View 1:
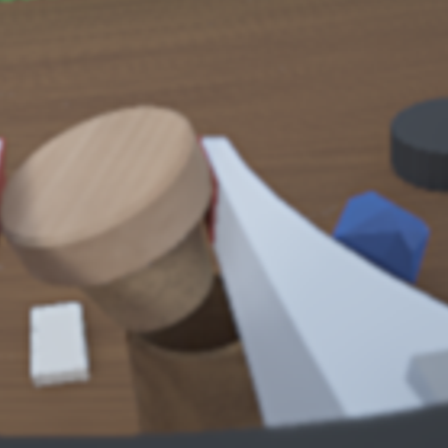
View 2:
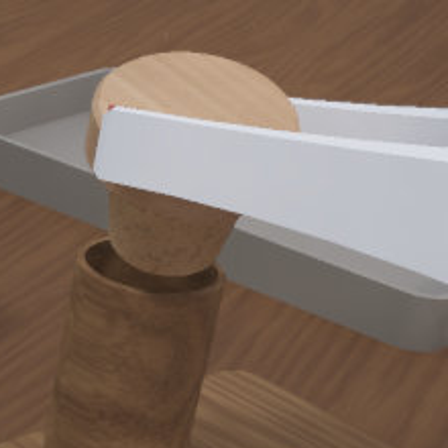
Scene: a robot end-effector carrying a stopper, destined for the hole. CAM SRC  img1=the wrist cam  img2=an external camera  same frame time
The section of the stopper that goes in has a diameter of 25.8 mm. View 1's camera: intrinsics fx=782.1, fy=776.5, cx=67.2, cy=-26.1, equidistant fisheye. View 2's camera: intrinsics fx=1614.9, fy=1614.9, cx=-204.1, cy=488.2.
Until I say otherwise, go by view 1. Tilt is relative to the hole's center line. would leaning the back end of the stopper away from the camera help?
yes
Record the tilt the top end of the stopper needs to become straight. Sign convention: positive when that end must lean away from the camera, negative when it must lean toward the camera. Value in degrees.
6°
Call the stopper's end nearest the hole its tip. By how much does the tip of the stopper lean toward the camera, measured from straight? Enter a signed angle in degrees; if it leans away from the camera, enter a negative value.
-6°
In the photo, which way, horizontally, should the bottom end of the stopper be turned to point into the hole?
Left
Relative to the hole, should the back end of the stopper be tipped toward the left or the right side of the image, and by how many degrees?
Toward the right side, 17 degrees
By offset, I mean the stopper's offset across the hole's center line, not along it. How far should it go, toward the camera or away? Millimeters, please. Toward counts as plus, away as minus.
-3.0 mm
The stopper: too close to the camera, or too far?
Too close
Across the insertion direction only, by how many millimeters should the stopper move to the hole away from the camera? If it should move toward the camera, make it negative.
+3.0 mm
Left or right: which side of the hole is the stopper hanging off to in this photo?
left
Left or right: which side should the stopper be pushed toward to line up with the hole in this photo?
right
